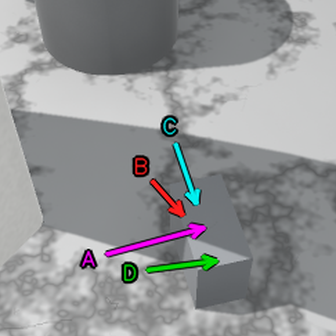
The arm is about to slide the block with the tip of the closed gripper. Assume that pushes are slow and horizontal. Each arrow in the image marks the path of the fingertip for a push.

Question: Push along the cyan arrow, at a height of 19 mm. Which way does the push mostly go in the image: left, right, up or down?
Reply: down

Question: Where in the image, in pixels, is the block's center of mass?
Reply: [208, 242]

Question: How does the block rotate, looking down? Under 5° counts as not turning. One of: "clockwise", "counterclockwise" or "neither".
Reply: neither
